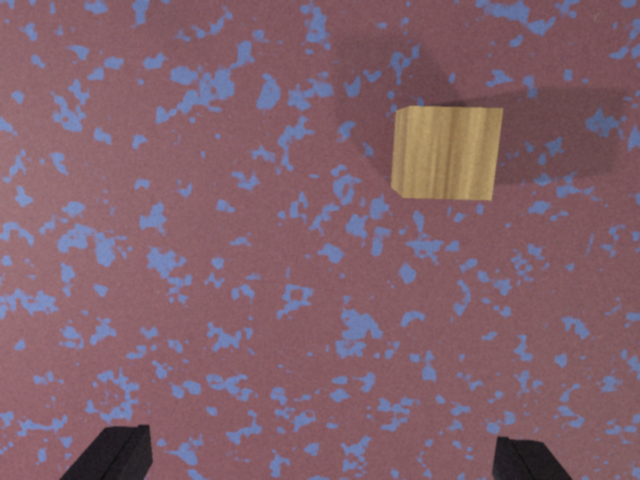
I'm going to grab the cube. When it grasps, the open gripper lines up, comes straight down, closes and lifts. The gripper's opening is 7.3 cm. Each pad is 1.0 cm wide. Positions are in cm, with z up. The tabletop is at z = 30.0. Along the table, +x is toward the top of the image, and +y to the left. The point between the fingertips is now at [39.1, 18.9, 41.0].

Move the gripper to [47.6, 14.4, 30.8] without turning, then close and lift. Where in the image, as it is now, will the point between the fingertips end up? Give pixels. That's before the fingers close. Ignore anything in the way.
[440, 82]

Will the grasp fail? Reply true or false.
true
